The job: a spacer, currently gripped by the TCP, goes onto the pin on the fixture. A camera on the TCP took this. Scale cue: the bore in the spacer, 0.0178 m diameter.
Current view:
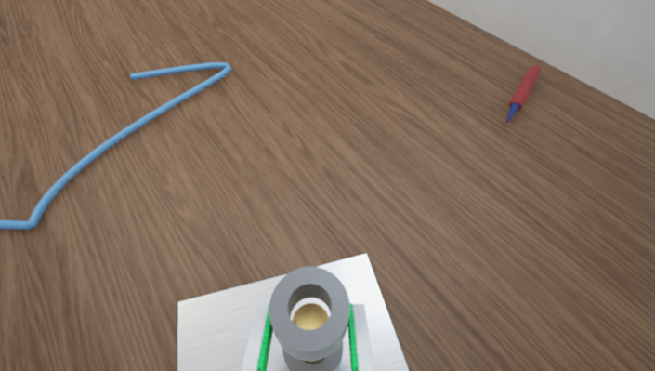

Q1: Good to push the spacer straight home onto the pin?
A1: Yes. It's lined up and straight, so slide it straight on.
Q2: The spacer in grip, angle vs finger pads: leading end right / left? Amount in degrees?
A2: 0 degrees
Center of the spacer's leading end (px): (310, 318)
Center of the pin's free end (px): (310, 320)
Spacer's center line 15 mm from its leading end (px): (309, 307)
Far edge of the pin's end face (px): (309, 306)
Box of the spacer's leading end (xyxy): [273, 281, 347, 360]
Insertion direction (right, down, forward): [0.00, 0.66, 0.75]
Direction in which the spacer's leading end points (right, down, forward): [-0.01, 0.66, 0.75]
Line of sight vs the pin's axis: 16 degrees
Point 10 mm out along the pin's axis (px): (309, 313)
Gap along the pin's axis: 2.6 mm
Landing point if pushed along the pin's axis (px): (310, 320)
